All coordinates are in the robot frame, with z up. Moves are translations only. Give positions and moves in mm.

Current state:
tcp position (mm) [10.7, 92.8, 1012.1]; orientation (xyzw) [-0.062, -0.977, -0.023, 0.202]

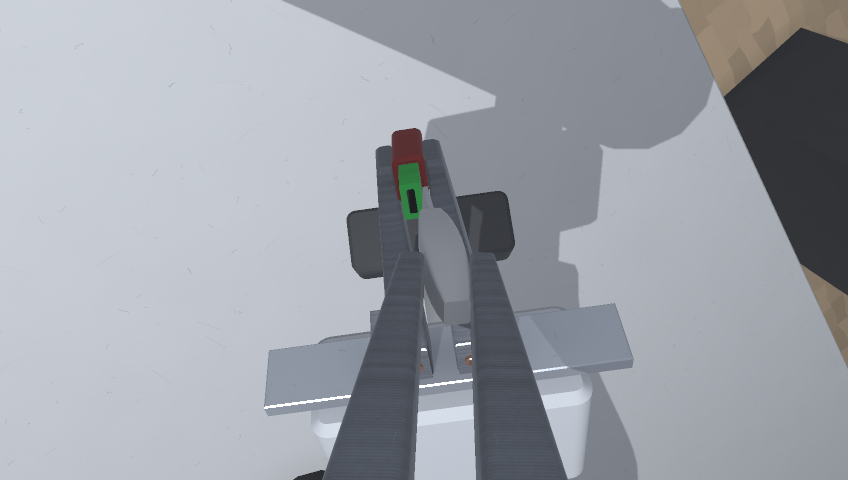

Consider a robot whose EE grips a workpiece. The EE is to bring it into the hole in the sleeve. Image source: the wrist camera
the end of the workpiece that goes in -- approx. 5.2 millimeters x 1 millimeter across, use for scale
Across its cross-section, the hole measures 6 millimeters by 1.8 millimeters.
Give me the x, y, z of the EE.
[10.7, 92.8, 1012.1]
